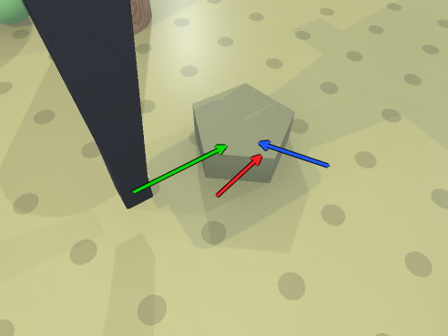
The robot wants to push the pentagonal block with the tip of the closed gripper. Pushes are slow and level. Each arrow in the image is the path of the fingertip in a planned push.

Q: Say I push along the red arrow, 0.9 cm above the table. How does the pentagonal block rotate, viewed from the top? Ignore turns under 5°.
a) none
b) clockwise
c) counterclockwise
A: c
